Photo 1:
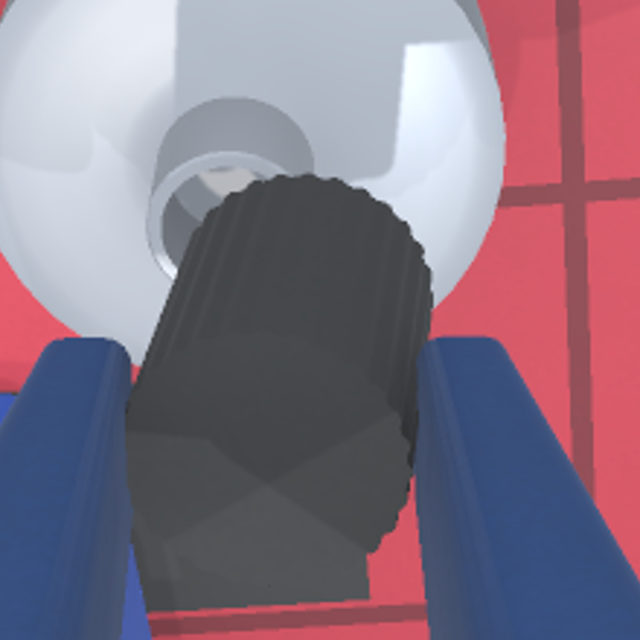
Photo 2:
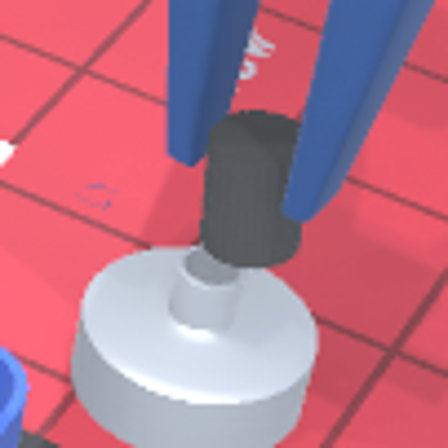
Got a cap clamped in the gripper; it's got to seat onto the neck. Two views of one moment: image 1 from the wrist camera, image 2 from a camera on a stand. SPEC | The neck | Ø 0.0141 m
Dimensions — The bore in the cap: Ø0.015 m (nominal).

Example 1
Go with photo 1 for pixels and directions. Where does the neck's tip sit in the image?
[230, 230]
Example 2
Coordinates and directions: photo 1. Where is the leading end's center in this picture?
[306, 289]
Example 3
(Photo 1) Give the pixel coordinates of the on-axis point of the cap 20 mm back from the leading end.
[272, 424]
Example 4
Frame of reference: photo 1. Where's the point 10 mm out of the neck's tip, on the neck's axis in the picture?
[224, 286]
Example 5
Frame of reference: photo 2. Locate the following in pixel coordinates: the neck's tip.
[212, 265]
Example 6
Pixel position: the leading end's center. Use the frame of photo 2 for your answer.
[249, 239]
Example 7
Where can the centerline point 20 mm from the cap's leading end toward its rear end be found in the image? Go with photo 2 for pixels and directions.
[257, 158]
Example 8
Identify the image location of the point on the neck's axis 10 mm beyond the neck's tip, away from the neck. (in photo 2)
[220, 228]
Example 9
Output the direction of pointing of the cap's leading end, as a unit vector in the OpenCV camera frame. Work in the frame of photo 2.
[0.01, 0.82, 0.58]
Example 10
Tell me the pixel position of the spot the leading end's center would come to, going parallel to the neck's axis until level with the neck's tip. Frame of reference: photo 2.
[240, 279]
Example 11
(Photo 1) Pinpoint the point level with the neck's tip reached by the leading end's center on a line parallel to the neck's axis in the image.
[307, 229]
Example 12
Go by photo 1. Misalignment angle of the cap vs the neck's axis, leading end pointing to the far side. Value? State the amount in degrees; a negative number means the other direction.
0
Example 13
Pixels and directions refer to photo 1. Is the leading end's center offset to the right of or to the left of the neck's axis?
Right
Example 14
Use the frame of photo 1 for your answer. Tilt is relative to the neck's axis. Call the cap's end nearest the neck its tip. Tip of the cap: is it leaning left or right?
Right.
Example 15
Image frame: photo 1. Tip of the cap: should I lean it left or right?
Left.
